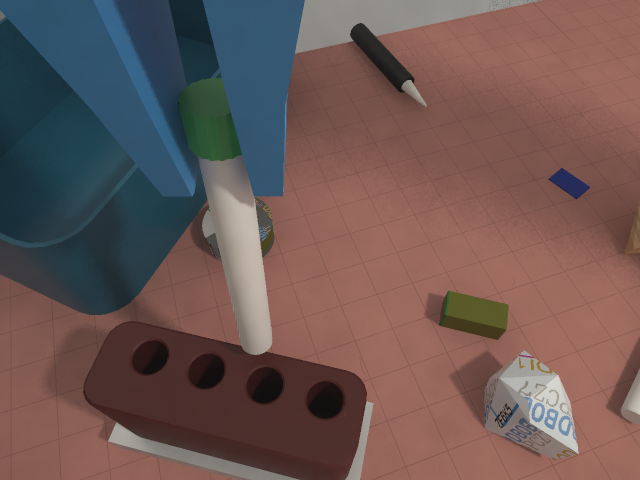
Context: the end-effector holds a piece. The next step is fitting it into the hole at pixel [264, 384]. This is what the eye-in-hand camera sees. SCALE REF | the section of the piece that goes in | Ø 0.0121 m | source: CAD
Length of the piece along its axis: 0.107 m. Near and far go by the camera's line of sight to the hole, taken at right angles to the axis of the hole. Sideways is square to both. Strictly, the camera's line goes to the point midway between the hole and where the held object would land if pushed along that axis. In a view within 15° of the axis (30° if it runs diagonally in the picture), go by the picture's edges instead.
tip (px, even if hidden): (257, 341)
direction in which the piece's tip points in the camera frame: [-0.01, 0.65, 0.76]
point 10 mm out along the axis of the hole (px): (262, 376)
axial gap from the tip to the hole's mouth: 8.7 mm
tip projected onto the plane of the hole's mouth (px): (259, 349)
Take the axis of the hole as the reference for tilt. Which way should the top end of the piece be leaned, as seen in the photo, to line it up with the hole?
Left
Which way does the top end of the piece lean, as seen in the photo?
Right
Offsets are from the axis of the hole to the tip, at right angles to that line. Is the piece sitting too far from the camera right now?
Yes
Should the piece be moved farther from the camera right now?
No
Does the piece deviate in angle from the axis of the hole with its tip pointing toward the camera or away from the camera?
toward
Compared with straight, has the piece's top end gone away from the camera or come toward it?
Away
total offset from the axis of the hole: 14.0 mm
